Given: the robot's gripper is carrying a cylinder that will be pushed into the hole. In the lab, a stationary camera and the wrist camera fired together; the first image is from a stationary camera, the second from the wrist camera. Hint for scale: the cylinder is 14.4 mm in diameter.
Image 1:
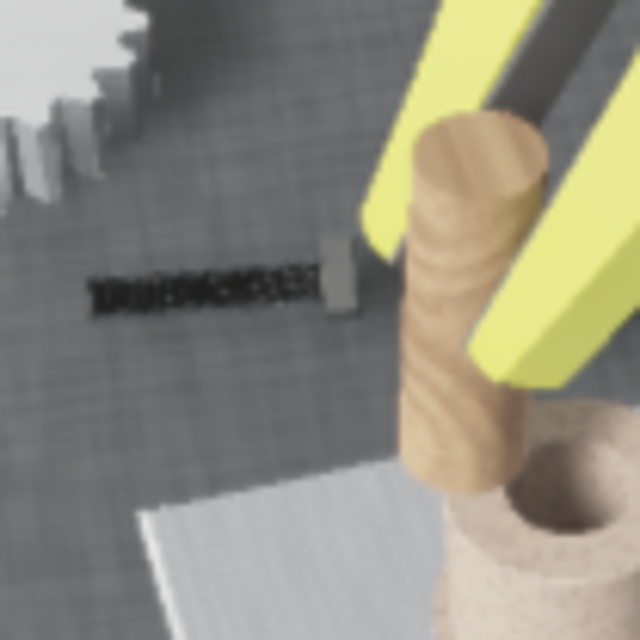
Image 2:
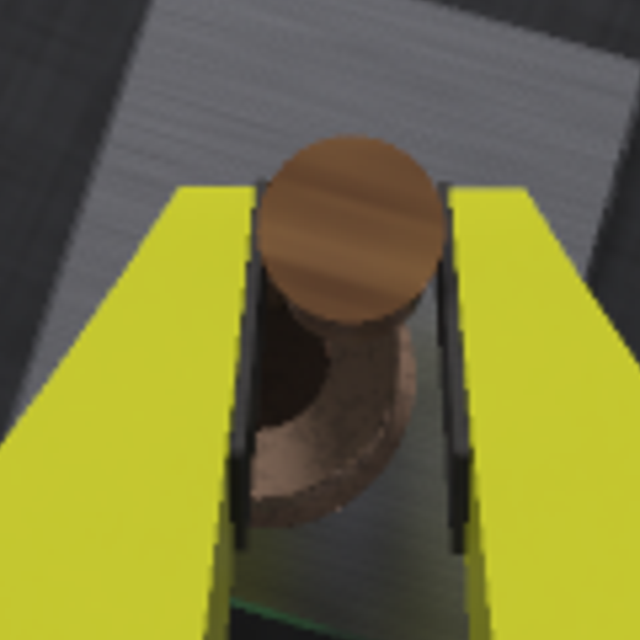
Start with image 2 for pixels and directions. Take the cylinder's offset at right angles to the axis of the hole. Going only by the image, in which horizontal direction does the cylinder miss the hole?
Rightward
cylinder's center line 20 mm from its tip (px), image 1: (470, 315)
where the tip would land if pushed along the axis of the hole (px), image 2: (352, 272)
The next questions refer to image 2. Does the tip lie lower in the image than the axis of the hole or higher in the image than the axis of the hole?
higher
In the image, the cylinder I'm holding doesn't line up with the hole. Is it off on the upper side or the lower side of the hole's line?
upper
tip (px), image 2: (352, 269)
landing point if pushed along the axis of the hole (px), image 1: (464, 464)
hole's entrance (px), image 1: (570, 486)
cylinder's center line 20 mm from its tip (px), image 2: (352, 252)
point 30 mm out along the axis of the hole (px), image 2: (237, 313)
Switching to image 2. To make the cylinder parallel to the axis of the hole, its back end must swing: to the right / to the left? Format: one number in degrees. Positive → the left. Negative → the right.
0
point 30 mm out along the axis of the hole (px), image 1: (567, 290)
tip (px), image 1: (463, 449)
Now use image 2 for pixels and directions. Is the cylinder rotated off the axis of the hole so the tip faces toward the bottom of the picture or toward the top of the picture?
up
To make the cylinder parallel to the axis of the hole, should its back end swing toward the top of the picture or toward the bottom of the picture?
up
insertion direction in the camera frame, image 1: [0.03, 0.61, 0.79]
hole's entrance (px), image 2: (253, 354)
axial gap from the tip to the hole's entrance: 2 mm
